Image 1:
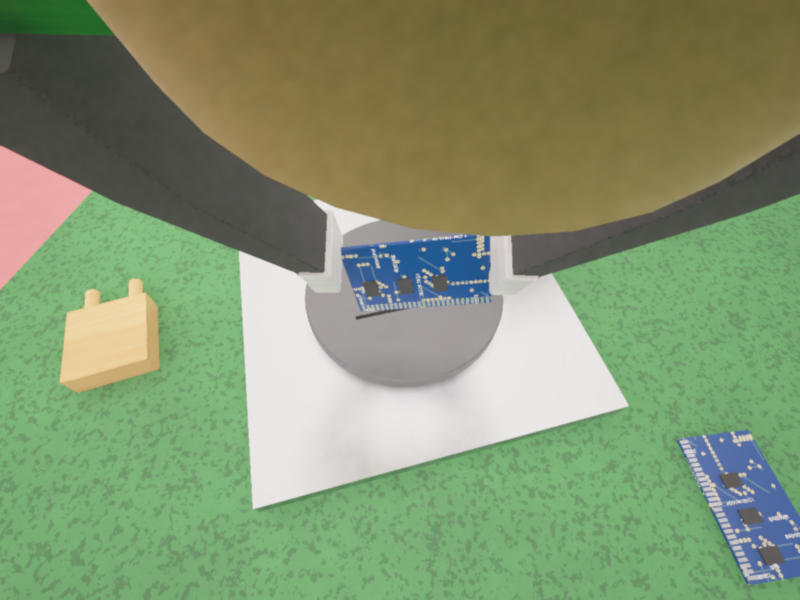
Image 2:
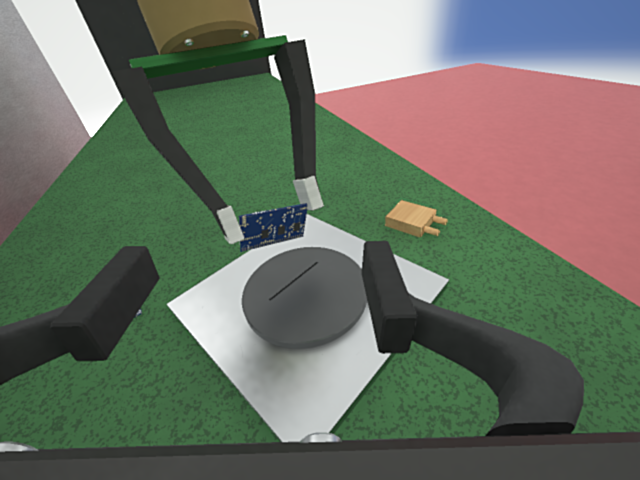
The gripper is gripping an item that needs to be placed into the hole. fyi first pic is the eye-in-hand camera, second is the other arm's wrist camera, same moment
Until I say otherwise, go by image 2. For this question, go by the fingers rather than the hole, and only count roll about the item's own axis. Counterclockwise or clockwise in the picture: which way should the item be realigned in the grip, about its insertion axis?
counterclockwise
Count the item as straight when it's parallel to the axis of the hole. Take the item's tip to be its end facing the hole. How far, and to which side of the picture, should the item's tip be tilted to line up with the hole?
13° to the right
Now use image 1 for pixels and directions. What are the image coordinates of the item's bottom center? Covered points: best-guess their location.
[424, 306]
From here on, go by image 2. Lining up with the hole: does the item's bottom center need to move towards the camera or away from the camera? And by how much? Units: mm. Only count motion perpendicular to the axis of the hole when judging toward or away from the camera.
16.9 mm towards
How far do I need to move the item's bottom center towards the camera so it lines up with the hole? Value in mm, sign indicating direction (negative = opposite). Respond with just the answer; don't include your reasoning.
+16.9
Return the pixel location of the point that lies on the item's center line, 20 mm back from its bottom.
[274, 225]
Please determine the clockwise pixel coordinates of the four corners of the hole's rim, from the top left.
[268, 299], [316, 261], [318, 262], [270, 300]
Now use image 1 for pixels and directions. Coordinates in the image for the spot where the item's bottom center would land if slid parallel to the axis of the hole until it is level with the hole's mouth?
[420, 339]
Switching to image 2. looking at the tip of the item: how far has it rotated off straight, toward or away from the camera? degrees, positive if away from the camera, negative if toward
+6°
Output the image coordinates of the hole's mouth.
[294, 279]
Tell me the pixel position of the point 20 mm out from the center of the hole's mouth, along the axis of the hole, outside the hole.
[291, 262]
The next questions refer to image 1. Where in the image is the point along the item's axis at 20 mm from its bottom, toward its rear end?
[417, 271]
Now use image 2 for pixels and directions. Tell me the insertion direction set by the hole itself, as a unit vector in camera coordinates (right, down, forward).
[0.10, 0.78, 0.62]
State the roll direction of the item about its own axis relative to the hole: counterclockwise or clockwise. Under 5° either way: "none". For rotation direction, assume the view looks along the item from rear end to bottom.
Clockwise
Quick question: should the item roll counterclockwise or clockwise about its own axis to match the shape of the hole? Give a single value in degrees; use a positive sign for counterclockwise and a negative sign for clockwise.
+17
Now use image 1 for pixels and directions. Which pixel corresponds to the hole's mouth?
[409, 306]
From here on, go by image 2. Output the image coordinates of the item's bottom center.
[273, 243]
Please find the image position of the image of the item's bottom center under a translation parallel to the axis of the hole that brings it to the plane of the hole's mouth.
[279, 269]
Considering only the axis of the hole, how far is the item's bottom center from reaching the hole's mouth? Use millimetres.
30.5 mm
